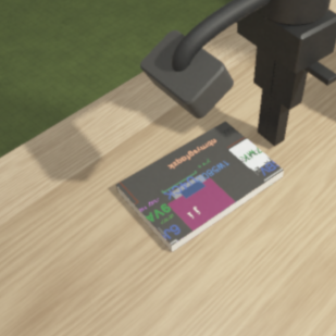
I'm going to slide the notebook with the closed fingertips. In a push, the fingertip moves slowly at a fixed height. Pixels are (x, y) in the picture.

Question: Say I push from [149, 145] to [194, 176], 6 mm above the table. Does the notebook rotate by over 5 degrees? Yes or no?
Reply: No
